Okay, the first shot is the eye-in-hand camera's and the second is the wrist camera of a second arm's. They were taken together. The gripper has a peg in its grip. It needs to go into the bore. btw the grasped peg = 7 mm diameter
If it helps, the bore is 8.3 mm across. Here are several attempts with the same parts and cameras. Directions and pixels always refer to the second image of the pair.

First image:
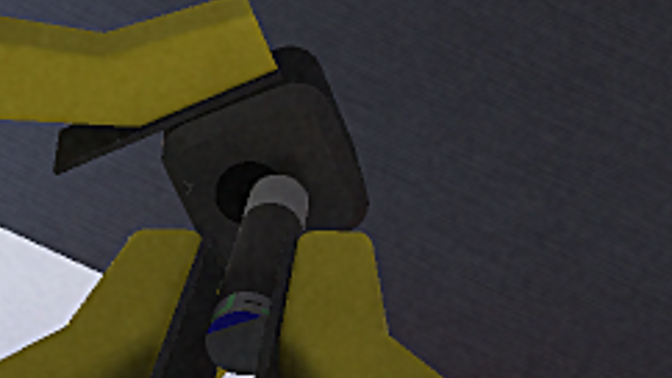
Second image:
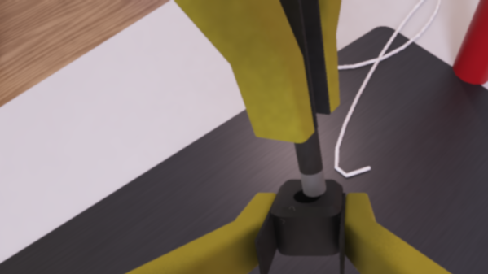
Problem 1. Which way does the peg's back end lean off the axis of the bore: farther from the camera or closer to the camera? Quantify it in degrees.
closer, 7°

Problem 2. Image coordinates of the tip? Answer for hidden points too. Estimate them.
(314, 189)

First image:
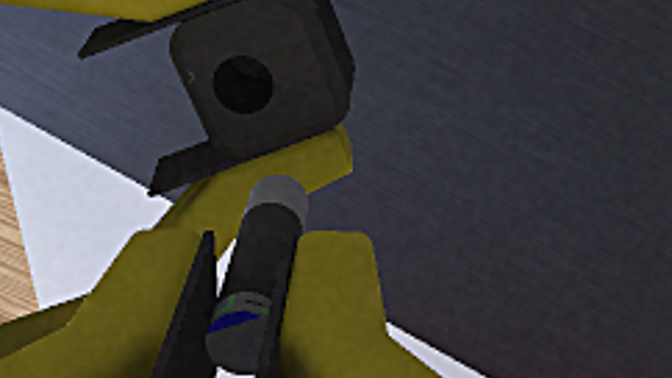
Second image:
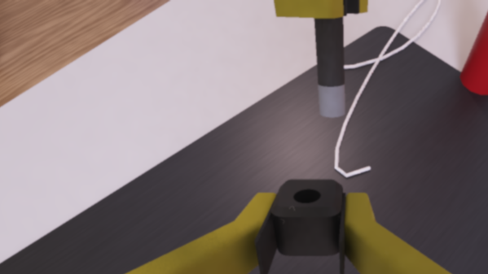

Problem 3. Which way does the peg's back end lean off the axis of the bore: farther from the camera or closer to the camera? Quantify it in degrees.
0°

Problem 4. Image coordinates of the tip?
(332, 113)
